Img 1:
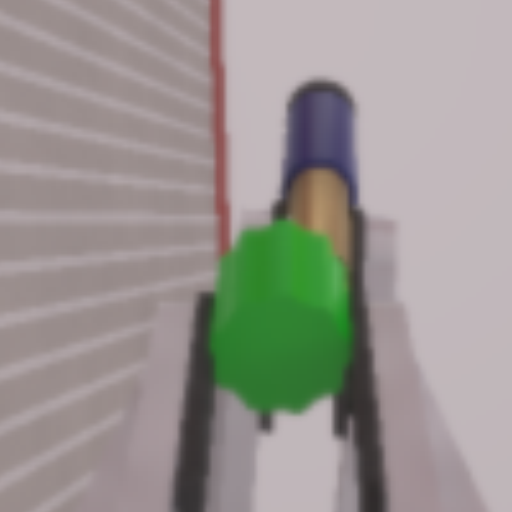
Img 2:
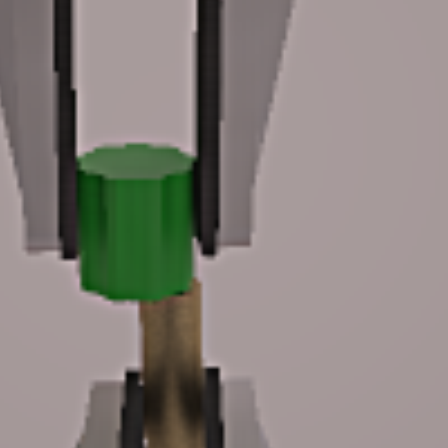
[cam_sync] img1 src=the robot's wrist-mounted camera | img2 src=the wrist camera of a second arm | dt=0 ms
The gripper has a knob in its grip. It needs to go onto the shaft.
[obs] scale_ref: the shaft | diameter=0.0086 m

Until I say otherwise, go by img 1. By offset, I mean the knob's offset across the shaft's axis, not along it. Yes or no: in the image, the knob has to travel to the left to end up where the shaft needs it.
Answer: No
